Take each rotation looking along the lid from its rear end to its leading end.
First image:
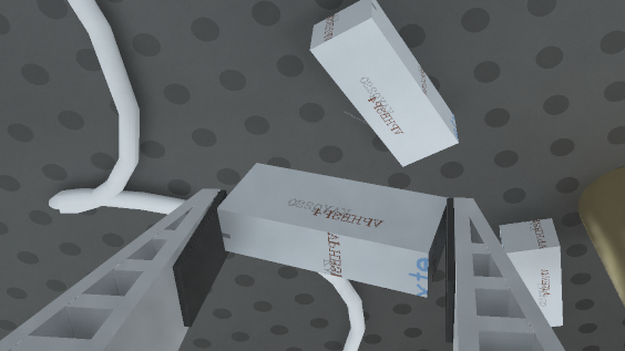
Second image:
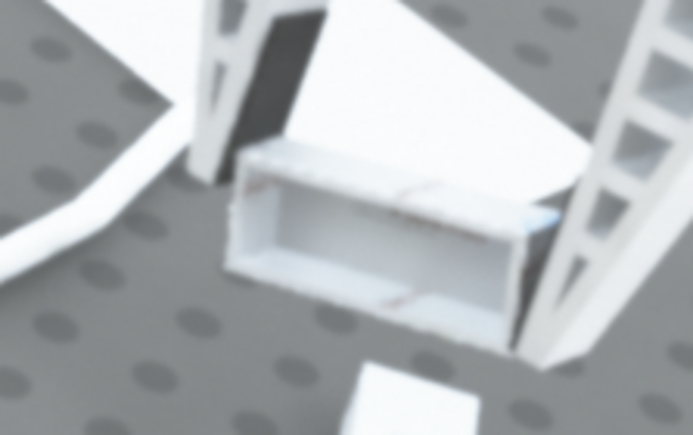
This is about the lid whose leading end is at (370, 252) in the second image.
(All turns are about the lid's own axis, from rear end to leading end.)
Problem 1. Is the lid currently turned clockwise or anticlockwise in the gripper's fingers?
clockwise

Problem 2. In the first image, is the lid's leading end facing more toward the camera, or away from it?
away
